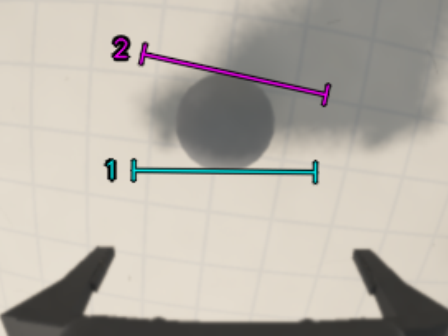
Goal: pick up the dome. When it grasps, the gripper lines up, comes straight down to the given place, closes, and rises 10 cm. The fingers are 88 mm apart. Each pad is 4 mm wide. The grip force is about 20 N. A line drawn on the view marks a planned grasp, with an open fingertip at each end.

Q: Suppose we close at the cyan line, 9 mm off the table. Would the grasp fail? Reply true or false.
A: true
